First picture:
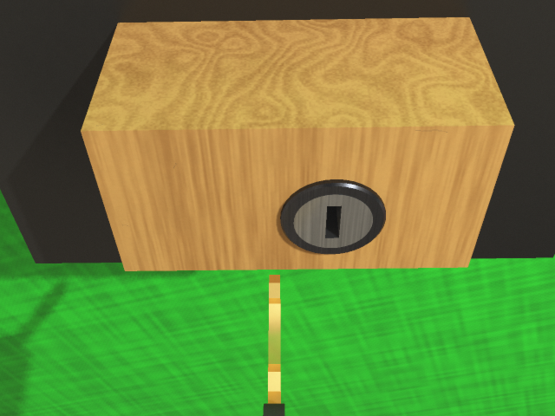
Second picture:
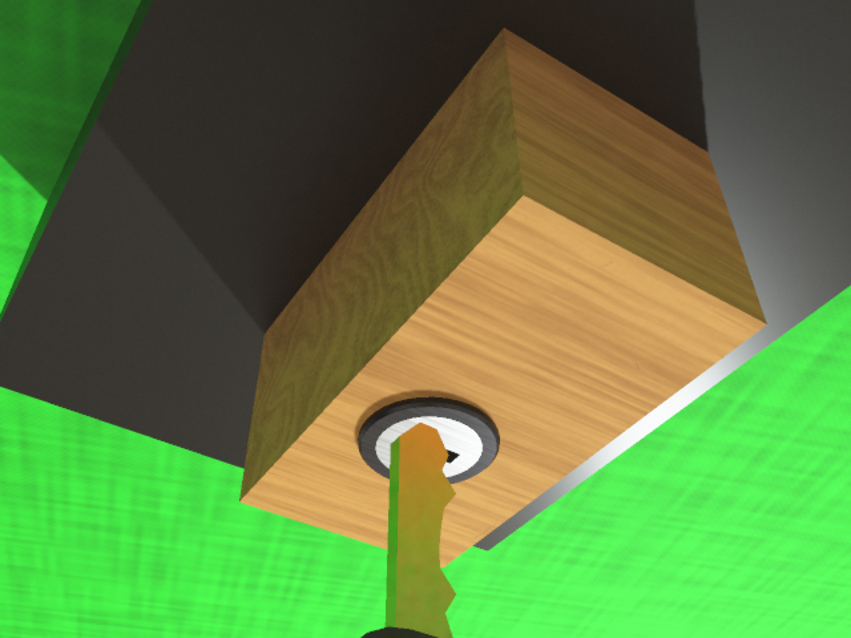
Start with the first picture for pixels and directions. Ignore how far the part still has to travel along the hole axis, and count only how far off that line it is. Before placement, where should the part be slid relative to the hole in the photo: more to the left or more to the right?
It should be slid more to the right.

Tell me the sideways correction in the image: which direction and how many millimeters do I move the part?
Right, 10.4 mm

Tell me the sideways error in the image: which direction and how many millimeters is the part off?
Left, 10.4 mm

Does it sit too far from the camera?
Yes.
